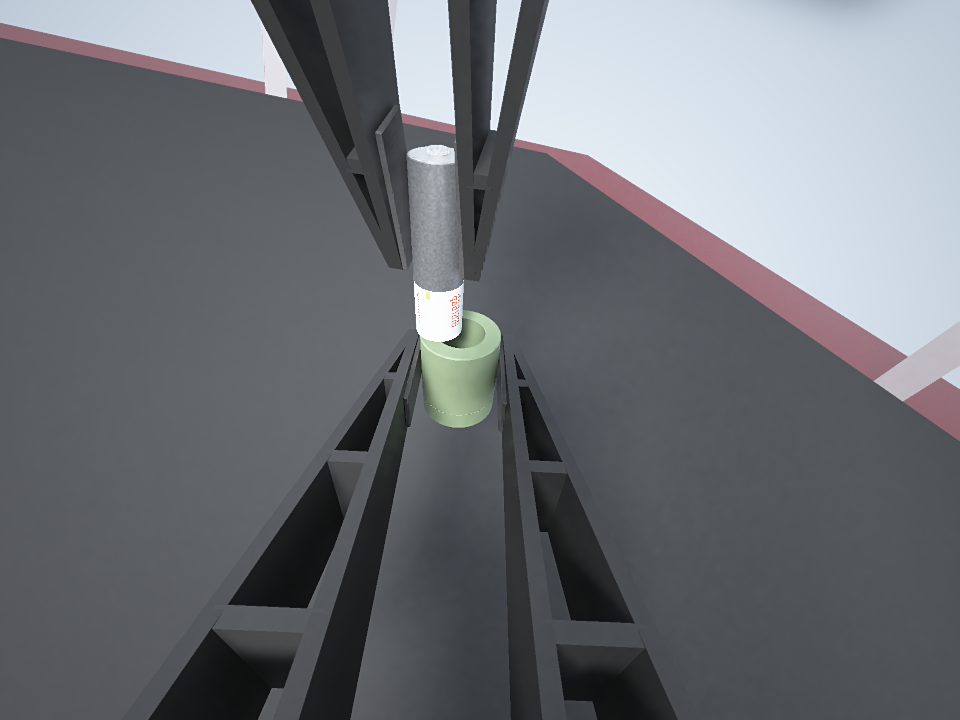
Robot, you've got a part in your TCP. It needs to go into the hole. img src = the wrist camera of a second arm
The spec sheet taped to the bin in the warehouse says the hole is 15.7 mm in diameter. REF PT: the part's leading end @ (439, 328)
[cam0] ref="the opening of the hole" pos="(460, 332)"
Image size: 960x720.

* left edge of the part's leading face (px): (416, 327)
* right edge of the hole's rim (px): (485, 333)
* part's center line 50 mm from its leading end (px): (437, 153)
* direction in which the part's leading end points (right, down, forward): [-0.06, 0.73, 0.68]
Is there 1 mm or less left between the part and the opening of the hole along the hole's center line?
yes
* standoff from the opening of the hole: 1 mm
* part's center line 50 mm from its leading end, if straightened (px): (437, 153)
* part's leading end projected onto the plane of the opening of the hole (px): (439, 329)
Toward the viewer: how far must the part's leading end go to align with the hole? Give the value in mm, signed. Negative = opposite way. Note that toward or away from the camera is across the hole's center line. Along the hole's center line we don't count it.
+1
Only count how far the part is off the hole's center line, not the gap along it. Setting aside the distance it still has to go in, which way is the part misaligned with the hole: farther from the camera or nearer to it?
Farther
